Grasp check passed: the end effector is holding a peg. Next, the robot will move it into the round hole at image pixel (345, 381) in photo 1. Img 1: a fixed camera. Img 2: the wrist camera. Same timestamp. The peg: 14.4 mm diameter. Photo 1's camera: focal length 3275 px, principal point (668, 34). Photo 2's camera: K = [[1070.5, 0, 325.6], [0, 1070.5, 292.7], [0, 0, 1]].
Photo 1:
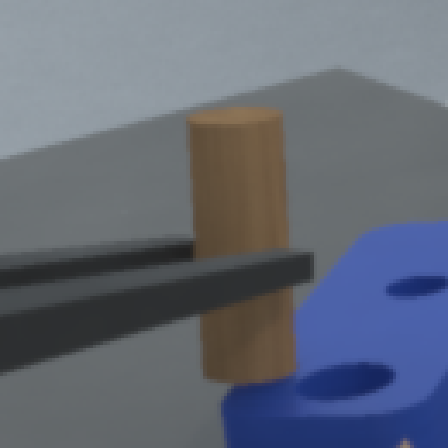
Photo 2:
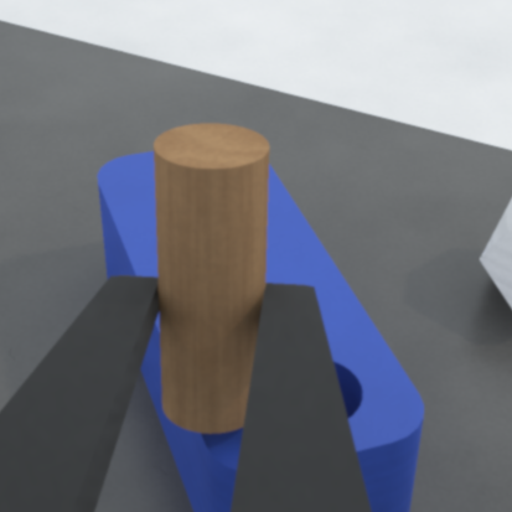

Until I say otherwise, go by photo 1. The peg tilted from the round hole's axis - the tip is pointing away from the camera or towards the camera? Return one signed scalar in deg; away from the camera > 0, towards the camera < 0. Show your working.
If it were straight, the peg would be seen about 70° from end-on
It's seen about 75° from end-on
Its top leans 75 - 70 = 5° away from the camera, so its tip points towards the camera
Final answer: -5

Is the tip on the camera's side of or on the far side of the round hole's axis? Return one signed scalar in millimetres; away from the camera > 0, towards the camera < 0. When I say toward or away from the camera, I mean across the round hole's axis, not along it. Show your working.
Photo 1: tip at (250, 371), round hole at (345, 381)
Photo 2: tip at (212, 402), round hole at (311, 391)
Let g be the gap along the axis, d the offset away from photo 1's camera, and s the offset to the right in photo 1
s ≈ -14.0 mm
In photo 1 it looks 3.8 mm out along the axis: 0.94 g + 0.35 d + 0.01 s = 3.8
In photo 2 it looks -14.0 mm across the axis (right is positive): -0.69 d + 0.73 s = -14.0
Solving: g = 2.2 mm, d = 5.5 mm
Final answer: 5.5

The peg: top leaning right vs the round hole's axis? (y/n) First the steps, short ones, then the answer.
Tip at (250, 371)
30 mm back along its center line: (238, 179)
If it were straight, that would be at (221, 185)
The difference has a component of 17.2 px right
At about 6.68 px/mm, that's 17.2 / 6.68 = 2.6 mm
Its top leans asin(2.6 / 30) = 5° that way, so its tip points left
Final answer: yes
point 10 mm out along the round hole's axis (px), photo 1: (336, 319)
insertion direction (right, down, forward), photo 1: [0.11, 0.96, 0.26]
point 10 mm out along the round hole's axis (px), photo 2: (313, 340)
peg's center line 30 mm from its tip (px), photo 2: (212, 215)
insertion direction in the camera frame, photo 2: [-0.05, 0.79, 0.61]
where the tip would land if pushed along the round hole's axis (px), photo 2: (212, 412)
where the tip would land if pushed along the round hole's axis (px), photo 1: (252, 383)

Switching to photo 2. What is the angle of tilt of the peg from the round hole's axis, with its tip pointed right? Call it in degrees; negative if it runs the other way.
0

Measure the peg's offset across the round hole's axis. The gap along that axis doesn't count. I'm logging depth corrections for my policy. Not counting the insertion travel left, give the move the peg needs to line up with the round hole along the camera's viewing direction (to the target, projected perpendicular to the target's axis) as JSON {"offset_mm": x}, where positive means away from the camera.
{"offset_mm": 4.7}
